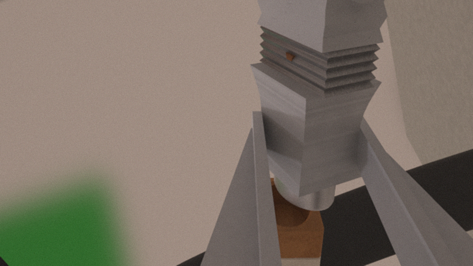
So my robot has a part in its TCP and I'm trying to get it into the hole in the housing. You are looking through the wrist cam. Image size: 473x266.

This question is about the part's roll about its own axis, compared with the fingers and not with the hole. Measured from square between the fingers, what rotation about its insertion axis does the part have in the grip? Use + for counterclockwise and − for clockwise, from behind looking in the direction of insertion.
27°
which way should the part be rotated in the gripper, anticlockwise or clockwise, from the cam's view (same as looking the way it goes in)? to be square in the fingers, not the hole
clockwise
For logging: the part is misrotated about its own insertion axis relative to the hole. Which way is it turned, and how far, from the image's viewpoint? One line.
counterclockwise 27 degrees
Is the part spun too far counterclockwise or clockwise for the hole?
Counterclockwise
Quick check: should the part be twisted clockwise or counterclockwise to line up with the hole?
clockwise
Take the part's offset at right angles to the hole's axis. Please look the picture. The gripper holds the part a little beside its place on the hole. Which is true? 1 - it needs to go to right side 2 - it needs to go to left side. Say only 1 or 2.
2
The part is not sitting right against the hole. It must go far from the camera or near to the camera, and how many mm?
Far from the camera, by 4.0 mm.
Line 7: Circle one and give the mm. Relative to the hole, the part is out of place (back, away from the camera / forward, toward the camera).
Forward, toward the camera, 4.0 mm
